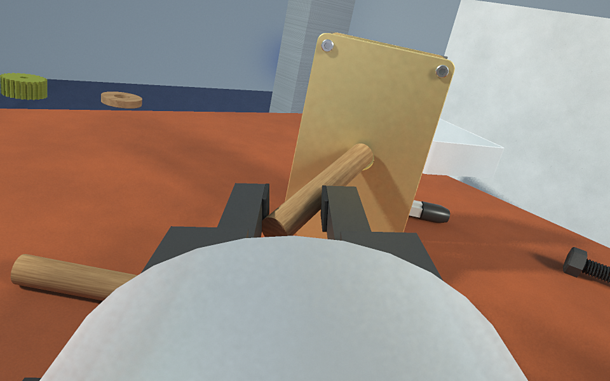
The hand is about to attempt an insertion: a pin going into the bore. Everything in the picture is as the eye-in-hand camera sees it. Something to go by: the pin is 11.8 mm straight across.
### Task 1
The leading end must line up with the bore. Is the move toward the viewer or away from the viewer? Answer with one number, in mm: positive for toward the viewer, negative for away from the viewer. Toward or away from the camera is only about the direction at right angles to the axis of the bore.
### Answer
-2.7

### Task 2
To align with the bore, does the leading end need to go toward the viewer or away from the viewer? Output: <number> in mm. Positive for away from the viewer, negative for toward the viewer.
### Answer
2.7

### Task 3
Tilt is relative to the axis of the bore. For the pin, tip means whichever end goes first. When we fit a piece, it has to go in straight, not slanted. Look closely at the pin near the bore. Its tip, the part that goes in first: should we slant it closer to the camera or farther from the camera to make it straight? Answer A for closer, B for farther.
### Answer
B

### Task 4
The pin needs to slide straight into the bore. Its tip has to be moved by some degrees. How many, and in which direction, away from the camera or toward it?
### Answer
13 degrees, away from the camera.

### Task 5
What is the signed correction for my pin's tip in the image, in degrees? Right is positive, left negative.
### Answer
-18°

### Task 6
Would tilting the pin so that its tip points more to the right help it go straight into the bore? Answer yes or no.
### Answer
no

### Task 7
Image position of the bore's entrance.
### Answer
[361, 158]

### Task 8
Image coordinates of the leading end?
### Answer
[362, 154]

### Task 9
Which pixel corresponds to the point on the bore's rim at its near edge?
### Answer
[364, 146]

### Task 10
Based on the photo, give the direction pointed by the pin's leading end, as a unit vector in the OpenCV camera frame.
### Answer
[0.51, -0.42, 0.75]

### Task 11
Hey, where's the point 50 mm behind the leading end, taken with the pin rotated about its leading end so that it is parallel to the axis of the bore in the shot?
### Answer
[353, 187]
